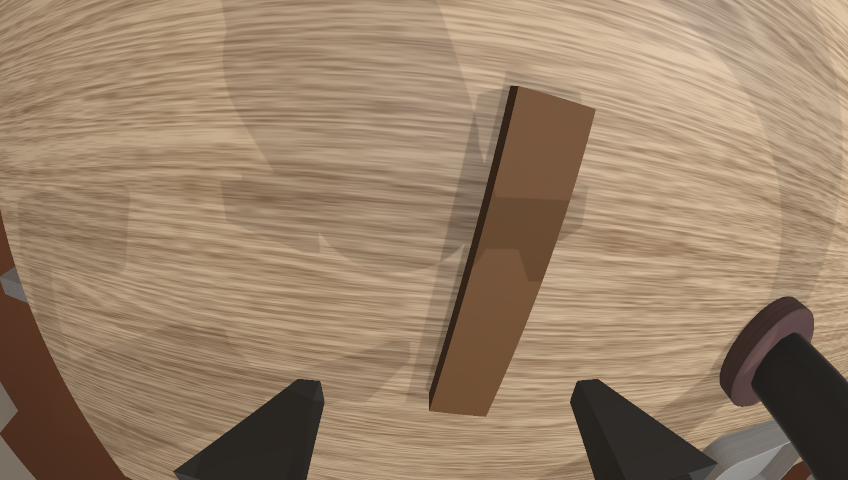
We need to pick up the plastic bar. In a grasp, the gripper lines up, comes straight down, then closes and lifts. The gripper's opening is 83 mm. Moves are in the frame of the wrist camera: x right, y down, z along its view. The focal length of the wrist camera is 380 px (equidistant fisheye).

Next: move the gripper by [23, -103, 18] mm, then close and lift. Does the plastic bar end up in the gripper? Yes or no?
Yes
